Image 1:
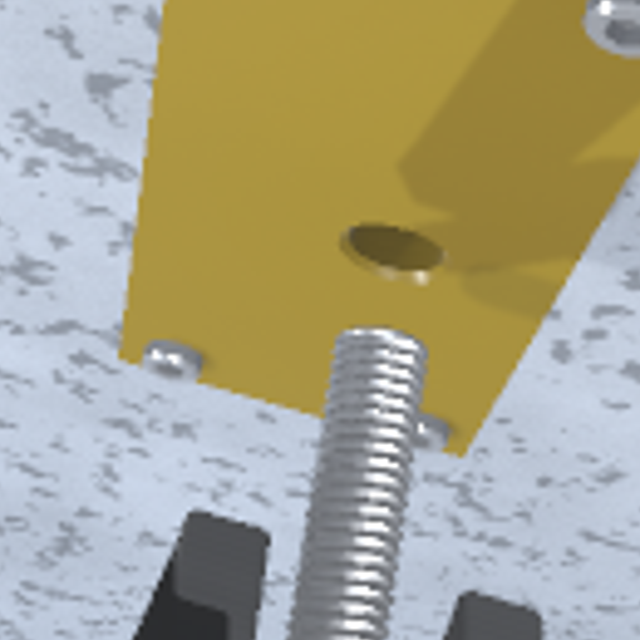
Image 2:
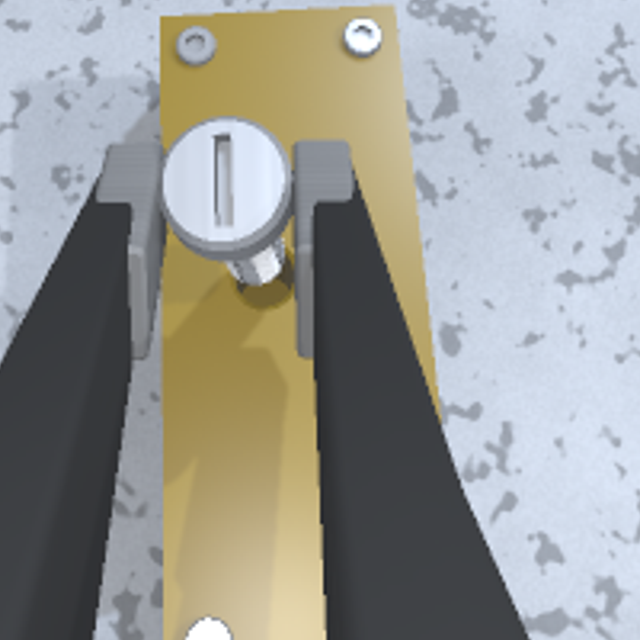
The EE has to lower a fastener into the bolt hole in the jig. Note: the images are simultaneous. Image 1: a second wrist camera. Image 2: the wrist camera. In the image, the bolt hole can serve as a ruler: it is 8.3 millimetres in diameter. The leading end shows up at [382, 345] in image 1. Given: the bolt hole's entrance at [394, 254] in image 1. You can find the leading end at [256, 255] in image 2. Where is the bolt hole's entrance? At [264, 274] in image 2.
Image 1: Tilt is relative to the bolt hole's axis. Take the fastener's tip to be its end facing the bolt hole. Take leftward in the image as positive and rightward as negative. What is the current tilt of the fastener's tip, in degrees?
5°
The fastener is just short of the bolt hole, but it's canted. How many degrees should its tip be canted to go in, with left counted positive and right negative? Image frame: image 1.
-5°
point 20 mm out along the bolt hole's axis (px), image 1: [337, 473]
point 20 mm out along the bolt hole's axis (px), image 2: [261, 234]
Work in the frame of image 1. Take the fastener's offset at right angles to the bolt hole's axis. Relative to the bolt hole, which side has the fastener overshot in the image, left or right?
Right
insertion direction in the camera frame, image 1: [0.22, -0.82, 0.52]
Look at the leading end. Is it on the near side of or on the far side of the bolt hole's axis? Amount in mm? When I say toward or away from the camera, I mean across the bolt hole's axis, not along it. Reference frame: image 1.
1 mm to the far side
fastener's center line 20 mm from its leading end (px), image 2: [237, 212]
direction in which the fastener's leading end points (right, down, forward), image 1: [0.14, -0.85, 0.51]
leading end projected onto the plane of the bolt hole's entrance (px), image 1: [404, 260]
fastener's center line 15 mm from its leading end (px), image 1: [355, 520]
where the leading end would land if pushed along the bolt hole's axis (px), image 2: [257, 270]
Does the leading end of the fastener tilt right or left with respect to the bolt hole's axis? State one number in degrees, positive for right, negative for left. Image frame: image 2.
5
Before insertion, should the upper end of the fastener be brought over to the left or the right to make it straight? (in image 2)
right
